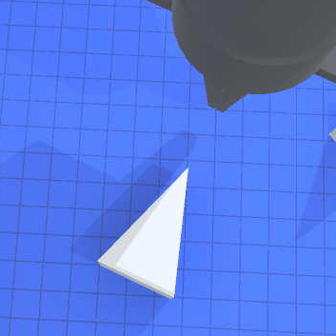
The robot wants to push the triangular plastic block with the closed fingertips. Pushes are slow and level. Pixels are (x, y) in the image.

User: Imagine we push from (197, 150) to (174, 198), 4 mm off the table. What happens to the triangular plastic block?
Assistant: It slides along with almost no turn.
